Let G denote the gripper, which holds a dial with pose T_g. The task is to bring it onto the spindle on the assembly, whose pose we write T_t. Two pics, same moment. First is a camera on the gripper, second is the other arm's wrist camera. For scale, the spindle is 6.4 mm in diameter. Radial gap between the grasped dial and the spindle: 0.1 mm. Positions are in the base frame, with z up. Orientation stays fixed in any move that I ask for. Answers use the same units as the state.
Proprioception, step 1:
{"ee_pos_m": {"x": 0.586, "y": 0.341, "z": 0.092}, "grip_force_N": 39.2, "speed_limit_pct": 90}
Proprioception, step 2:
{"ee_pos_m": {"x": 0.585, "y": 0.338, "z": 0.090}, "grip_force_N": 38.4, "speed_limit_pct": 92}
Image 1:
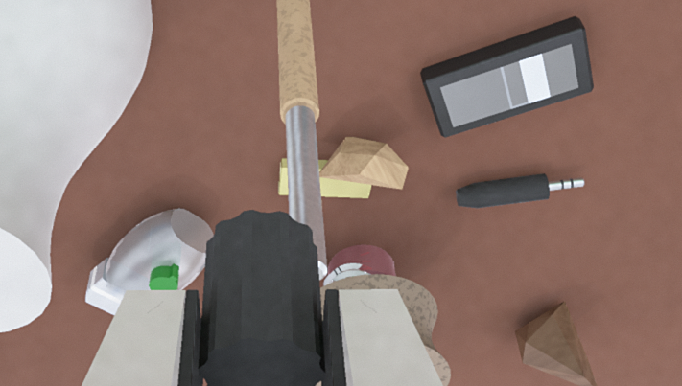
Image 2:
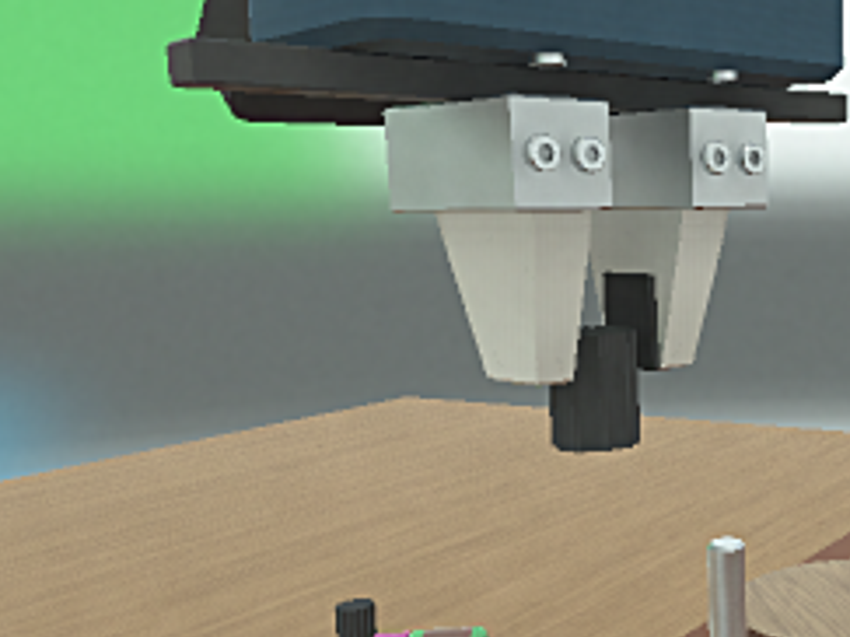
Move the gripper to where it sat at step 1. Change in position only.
{"x": 0.001, "y": 0.003, "z": 0.002}
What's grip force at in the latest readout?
38.4 N
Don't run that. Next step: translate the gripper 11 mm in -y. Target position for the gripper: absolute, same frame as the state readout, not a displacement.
{"x": 0.585, "y": 0.327, "z": 0.090}
